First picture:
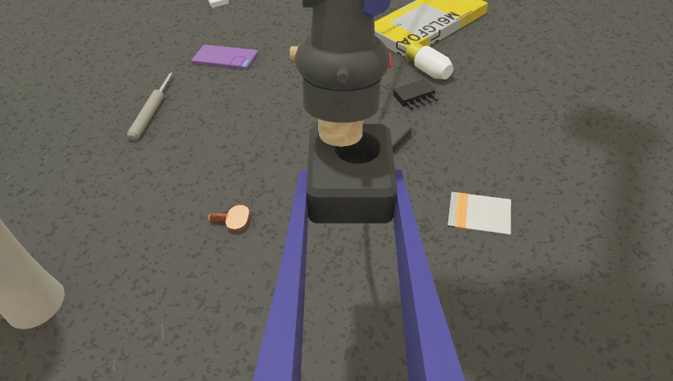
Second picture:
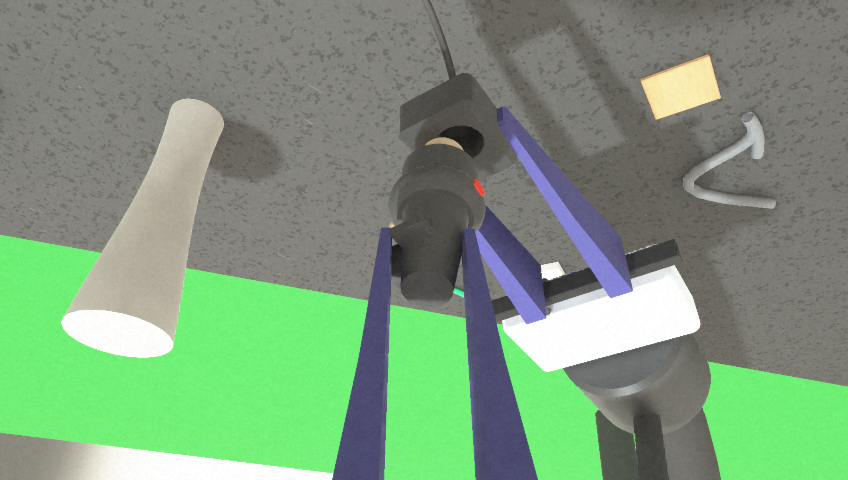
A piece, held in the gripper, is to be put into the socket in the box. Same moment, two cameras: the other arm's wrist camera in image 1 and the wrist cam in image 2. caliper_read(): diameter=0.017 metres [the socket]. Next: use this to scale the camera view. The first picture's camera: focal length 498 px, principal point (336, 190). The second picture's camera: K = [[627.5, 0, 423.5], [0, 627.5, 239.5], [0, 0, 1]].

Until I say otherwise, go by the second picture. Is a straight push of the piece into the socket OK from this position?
No. Swing the piece's rear end 5° right and 10° away from the camera, pivoting on its tip. Shift the piece 6 mm right and 1 mm towards the camera. Then slide it straight in.

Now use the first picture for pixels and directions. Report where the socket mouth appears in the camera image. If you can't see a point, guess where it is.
(357, 146)

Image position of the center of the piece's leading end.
(340, 135)

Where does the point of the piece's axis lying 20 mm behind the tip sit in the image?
(341, 84)

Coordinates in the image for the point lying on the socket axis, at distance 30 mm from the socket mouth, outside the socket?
(360, 78)

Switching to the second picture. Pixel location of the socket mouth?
(460, 144)

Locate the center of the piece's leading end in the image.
(442, 155)

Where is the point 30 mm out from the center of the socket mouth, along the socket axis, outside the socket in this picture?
(463, 208)

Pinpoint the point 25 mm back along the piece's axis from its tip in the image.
(437, 199)

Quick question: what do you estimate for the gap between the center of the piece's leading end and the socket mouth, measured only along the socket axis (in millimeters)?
4

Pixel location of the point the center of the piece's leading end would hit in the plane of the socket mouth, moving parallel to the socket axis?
(442, 147)

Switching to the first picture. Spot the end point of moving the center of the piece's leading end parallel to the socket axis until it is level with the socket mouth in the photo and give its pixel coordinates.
(340, 143)

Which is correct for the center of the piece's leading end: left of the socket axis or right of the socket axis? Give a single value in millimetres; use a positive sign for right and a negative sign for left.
-6

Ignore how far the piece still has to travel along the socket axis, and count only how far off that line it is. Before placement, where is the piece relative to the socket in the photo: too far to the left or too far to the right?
It's too far to the left.
